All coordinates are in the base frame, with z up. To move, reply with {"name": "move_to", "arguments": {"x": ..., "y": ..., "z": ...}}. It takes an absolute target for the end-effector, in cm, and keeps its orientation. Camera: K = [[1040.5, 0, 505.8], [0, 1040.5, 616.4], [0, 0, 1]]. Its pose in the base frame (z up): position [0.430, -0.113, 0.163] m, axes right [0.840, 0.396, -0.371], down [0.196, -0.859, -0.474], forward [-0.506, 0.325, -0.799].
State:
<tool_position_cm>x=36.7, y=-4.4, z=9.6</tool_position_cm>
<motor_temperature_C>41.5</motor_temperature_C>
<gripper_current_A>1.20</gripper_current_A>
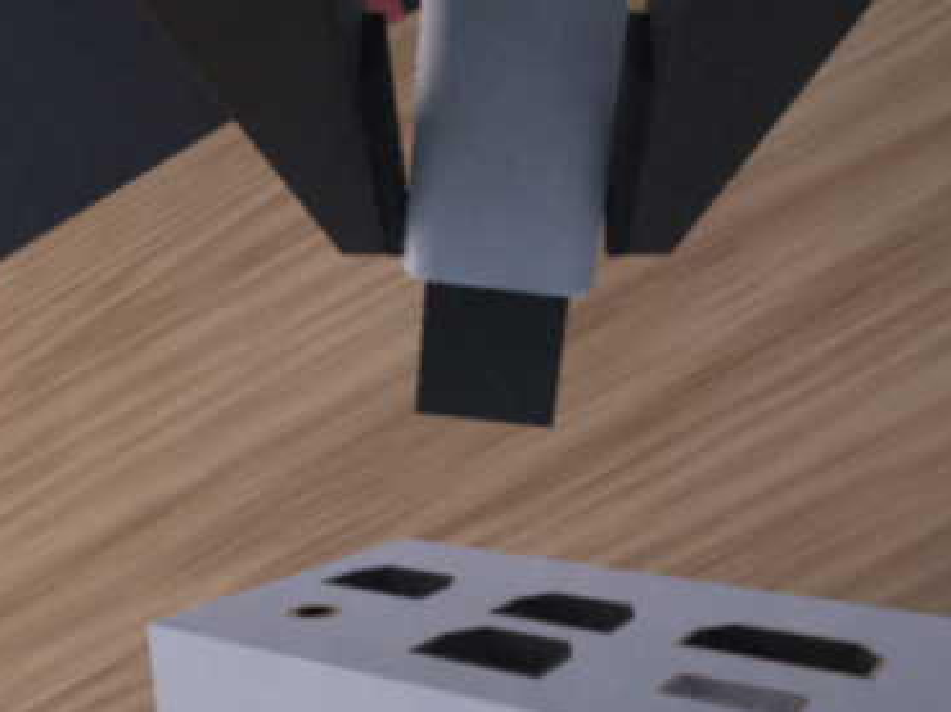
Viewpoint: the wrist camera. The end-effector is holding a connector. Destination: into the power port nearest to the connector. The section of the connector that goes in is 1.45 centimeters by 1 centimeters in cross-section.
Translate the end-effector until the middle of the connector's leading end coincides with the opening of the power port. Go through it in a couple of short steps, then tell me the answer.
Now at x=36.7, y=-4.4, z=9.6
Move by x=0.3, y=-1.9, z=-1.8
x: 36.7 + 0.3 = 37.0
y: -4.4 - 1.9 = -6.3
z: 9.6 - 1.8 = 7.8
=> {"name": "move_to", "arguments": {"x": 37.0, "y": -6.3, "z": 7.8}}

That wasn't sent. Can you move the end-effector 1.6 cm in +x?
{"name": "move_to", "arguments": {"x": 38.3, "y": -4.4, "z": 9.6}}
